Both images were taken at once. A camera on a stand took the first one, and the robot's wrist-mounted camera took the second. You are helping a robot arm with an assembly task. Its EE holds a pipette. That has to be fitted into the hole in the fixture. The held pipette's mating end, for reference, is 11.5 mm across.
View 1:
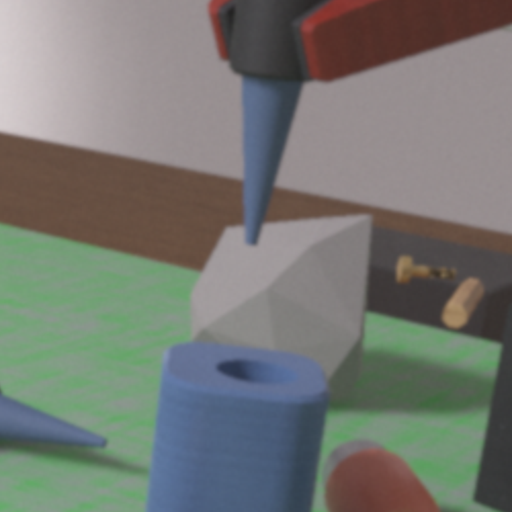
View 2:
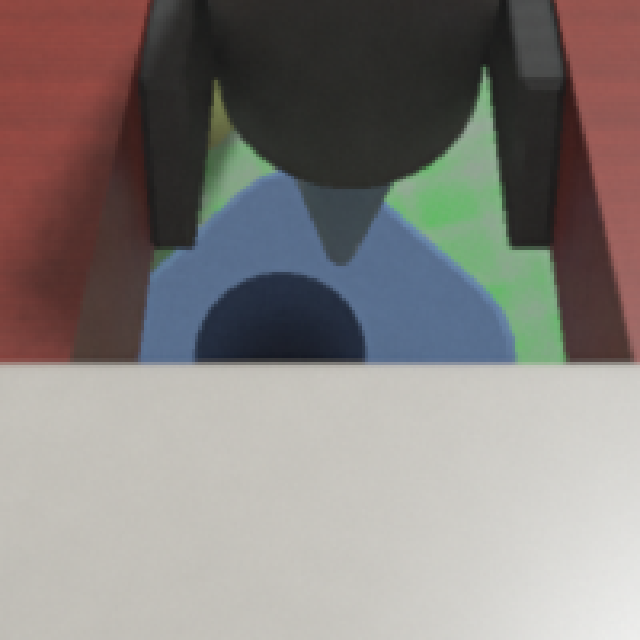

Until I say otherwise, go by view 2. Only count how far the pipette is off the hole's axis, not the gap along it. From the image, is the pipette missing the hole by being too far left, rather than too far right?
No
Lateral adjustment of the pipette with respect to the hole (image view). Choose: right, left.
Left
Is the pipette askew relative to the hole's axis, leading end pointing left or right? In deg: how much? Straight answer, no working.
1 deg left
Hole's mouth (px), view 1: (257, 371)
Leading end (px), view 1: (251, 244)
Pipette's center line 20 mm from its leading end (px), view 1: (265, 136)
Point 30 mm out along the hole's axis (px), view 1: (278, 215)
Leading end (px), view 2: (340, 251)
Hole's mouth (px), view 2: (280, 353)
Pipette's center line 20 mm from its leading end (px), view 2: (345, 145)
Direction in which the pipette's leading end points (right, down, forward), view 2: [-0.02, 0.48, 0.88]
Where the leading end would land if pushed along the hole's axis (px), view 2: (338, 346)
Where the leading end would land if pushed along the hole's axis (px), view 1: (235, 364)
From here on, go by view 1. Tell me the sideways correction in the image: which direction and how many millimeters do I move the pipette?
Right, 4 mm
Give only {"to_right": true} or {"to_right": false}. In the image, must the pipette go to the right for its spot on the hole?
{"to_right": true}
